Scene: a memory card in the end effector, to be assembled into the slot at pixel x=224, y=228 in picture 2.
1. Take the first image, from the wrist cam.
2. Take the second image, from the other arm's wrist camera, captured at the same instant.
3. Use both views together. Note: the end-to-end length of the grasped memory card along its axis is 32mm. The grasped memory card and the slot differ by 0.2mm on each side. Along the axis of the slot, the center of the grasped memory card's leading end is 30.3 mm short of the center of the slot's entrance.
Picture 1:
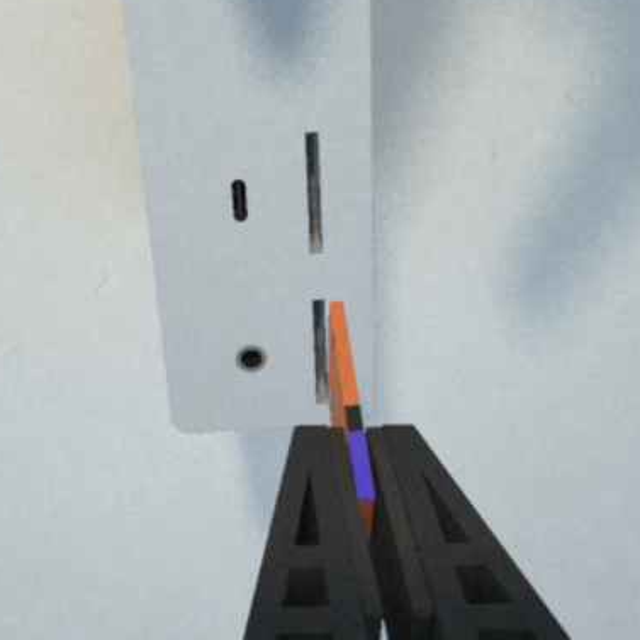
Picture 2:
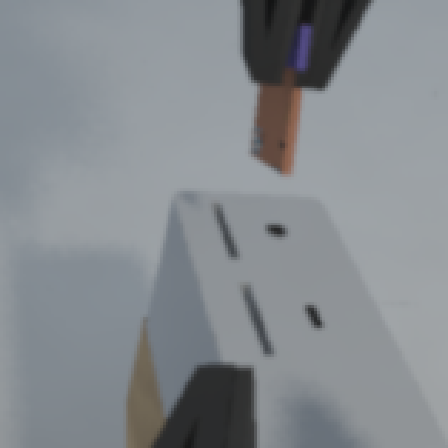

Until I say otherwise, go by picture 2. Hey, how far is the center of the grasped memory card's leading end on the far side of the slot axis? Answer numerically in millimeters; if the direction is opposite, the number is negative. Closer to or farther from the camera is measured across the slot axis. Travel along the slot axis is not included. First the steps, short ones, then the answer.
Picture 2: leading end at [269, 165], slot at [224, 228]
Picture 1: leading end at [334, 351], slot at [320, 354]
Let g be the gap along the axis, d the offset away from picture 2's camera, and s the offset to the right in picture 2
s ≈ 6.7 mm
In picture 2 it looks 15.9 mm out along the axis: 0.84 g + 0.54 d - 0.01 s = 15.9
In picture 1 it looks 2.3 mm across the axis (right is positive): -0.47 d - 0.88 s = 2.3
Solving: g = 30.2 mm, d = -17.4 mm
So: -17.4
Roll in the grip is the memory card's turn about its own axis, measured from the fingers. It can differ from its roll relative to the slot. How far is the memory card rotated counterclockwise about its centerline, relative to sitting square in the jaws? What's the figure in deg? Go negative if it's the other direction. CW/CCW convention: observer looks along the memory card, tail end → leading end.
4
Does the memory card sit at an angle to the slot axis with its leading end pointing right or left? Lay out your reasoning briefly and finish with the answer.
Leading end at [269, 165]
10 mm back along its center line: [275, 120]
If it were straight, that would be at [279, 126]
The difference has a component of 5.2 px left
At about 4.54 px/mm, that's 5.2 / 4.54 = 1.1 mm
Its tail end leans asin(1.1 / 10) = 6° that way, so its leading end points right
So: right
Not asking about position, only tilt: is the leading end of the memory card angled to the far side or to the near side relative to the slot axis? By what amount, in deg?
19° to the near side
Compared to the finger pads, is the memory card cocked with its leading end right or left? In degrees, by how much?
1° right
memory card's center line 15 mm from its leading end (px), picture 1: [346, 433]
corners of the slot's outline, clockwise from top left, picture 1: [312, 300], [324, 299], [328, 404], [316, 405]
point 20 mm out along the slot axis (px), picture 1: [331, 412]
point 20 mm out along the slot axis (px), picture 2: [240, 160]
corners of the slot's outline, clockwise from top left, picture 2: [210, 201], [219, 202], [239, 257], [230, 257]
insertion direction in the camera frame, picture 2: [-0.25, 0.87, 0.41]
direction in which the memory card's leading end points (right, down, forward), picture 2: [-0.13, 0.99, 0.10]
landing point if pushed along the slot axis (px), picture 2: [241, 274]
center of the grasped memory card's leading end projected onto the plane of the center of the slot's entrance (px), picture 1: [316, 269]
